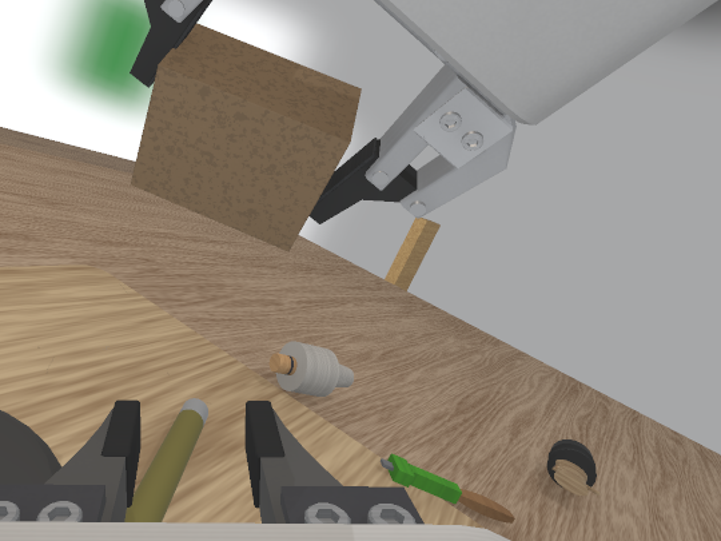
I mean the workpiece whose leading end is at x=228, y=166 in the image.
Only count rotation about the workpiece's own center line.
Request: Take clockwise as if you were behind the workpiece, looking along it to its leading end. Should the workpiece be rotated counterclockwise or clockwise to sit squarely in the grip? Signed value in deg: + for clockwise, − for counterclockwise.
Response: -19
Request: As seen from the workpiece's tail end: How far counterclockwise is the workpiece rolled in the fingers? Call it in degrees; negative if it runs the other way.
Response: -19
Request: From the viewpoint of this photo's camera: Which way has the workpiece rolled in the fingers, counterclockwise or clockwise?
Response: counterclockwise
